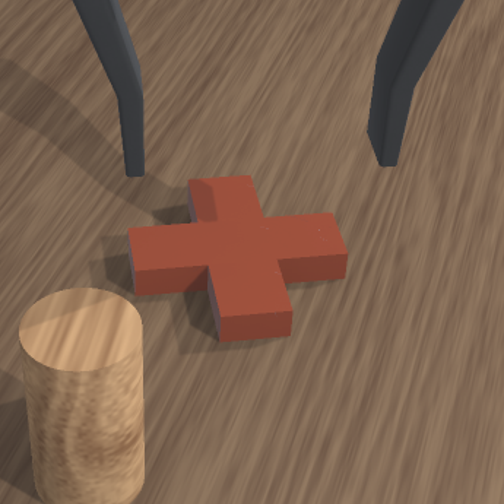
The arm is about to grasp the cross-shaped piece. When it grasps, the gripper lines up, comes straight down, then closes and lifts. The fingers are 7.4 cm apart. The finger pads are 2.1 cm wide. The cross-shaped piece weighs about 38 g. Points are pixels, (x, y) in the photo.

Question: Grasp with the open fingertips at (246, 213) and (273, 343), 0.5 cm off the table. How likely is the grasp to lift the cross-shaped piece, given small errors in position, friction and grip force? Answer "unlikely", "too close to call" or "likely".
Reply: unlikely
